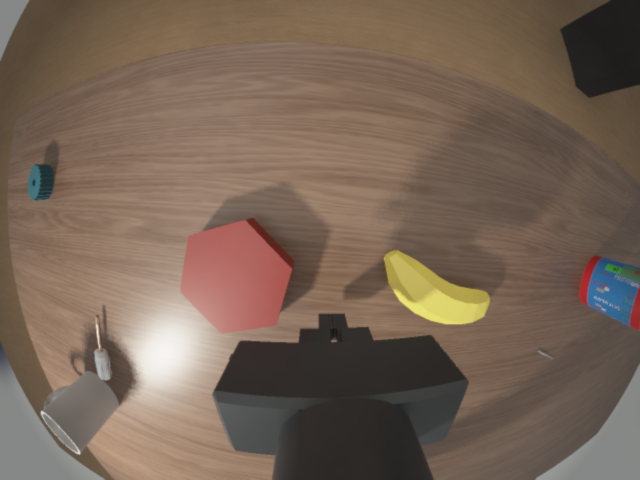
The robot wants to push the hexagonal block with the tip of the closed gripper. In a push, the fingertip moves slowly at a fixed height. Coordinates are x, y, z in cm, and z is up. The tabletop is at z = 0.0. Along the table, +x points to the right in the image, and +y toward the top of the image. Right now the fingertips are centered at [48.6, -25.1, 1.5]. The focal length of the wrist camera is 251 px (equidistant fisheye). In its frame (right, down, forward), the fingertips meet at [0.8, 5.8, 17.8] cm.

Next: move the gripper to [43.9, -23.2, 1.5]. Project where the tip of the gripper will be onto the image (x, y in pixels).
[267, 294]

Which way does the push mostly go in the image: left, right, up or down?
left

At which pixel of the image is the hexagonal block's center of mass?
[235, 277]

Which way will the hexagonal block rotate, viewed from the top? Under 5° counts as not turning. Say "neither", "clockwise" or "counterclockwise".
neither
